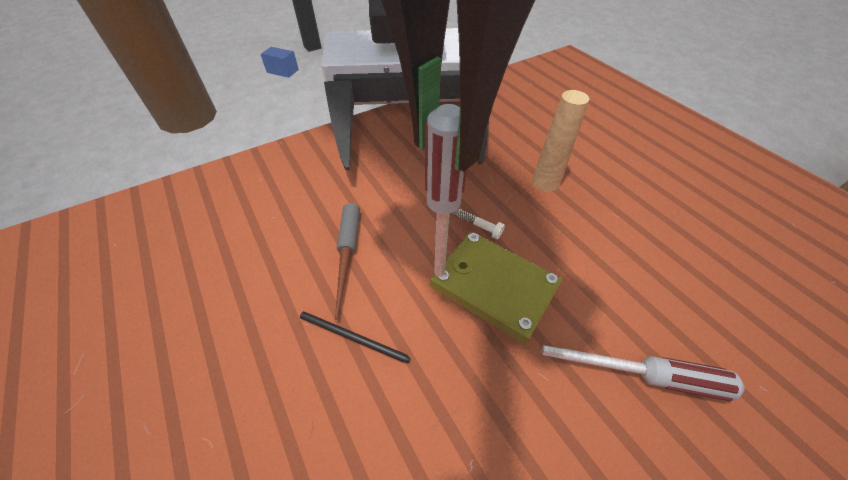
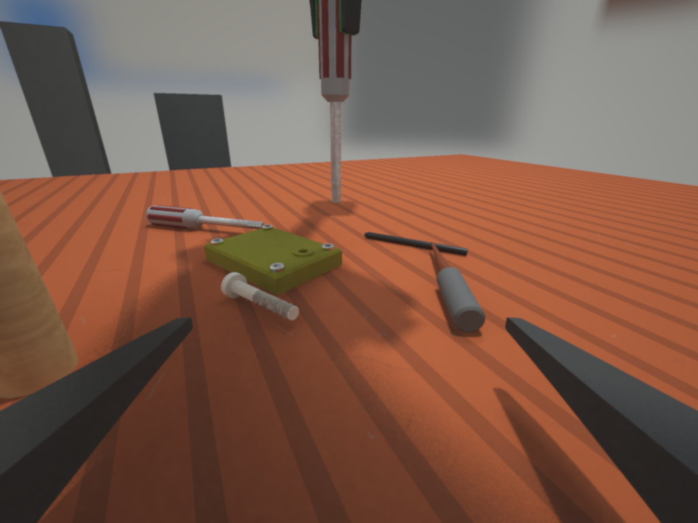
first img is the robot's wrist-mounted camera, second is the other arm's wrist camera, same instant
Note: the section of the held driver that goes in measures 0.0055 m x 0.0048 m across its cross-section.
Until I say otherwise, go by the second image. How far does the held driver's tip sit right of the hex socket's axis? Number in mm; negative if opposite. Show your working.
Bottom at (336, 202), hex socket at (303, 250)
Gap along the axis ≈ 21.8 mm
Pushed straight in, it lands at (336, 239)
Its miss has a component of 33.4 px right
Scale that way ≈ 1.8 px/mm
Offset = 33.4 / 1.8 = 18.6 mm
=> 18.6
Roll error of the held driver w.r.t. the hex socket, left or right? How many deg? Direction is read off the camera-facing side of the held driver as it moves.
Can't tell exactly from this view: probably between 27° left and 4° right. A closer look or another angle would help.
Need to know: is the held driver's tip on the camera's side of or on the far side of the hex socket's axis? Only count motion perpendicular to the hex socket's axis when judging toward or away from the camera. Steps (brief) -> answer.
The second image: bottom at (336, 202), hex socket at (303, 250)
The first image: bottom at (439, 273), hex socket at (463, 265)
Let g be the gap along the axis, d the offset away from the second image's camera, and s the offset to the right in the second image
s ≈ 18.5 mm
In the second image it looks 26.1 mm out along the axis: 0.93 g + 0.37 d - 0.02 s = 26.1
In the first image it looks -5.9 mm out along the axis: 0.57 g - 0.77 d - 0.28 s = -5.9
Solving: g = 21.7 mm, d = 17.0 mm
=> far side
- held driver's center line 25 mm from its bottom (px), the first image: (441, 243)
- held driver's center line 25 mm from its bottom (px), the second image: (335, 155)
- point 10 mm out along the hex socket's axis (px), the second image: (302, 232)
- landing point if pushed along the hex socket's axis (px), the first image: (438, 294)
